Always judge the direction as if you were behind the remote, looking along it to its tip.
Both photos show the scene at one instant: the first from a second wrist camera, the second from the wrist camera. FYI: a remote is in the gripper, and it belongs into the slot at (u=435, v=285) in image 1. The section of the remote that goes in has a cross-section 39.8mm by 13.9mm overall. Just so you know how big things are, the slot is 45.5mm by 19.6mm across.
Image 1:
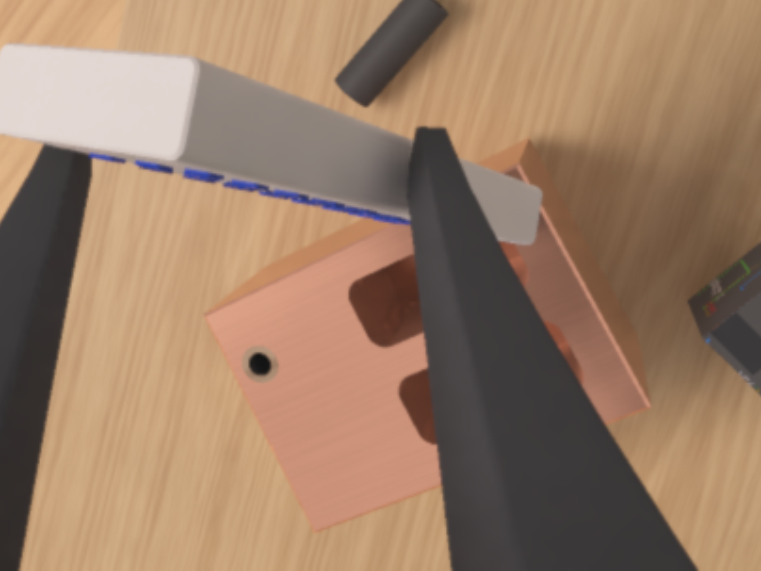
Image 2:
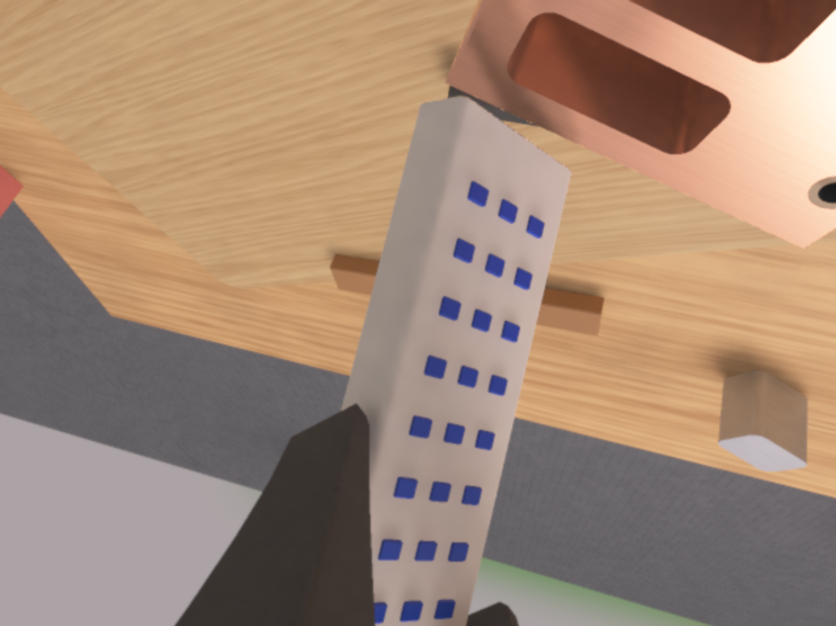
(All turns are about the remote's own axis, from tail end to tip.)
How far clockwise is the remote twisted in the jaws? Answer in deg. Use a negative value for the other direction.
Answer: 10
